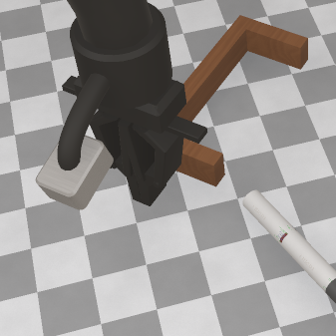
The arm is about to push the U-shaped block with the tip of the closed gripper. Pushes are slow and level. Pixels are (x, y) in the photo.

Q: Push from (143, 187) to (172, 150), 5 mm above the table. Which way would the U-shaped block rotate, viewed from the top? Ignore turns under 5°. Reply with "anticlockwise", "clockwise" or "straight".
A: straight
